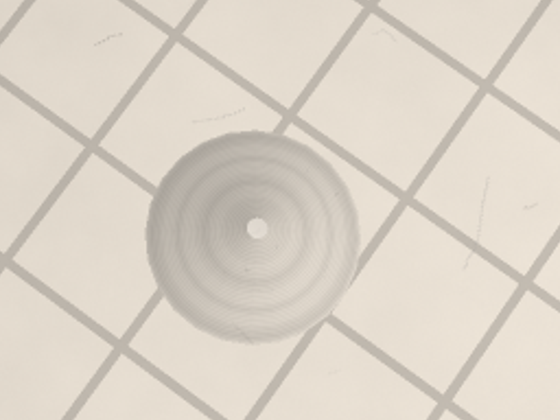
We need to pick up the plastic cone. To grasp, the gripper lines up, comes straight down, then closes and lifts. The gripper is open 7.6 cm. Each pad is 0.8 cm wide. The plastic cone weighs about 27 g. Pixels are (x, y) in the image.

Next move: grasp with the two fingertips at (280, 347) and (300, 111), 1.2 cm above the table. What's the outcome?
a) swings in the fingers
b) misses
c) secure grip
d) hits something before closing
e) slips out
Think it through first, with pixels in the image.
Way in: clear.
The fingers overlap it by 0.7 cm from their tips.
They meet a corner or a slope.
That's too steep for friction to hold.
Answer: e
